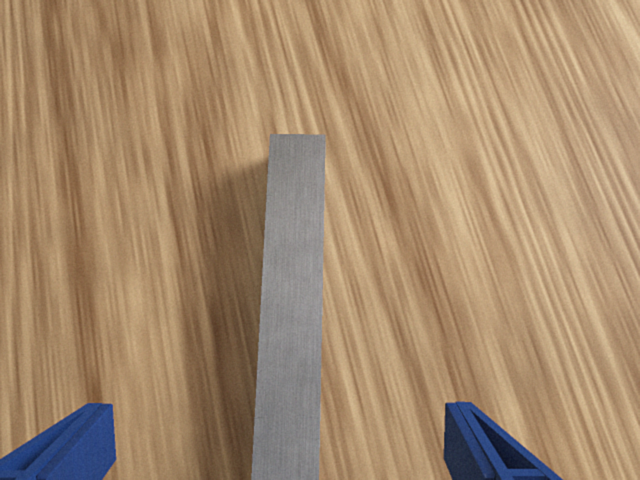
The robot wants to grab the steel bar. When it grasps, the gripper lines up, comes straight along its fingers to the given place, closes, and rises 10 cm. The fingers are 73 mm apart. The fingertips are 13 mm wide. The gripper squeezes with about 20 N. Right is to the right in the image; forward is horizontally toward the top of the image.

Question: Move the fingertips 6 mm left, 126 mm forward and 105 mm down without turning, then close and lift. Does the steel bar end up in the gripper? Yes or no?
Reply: No
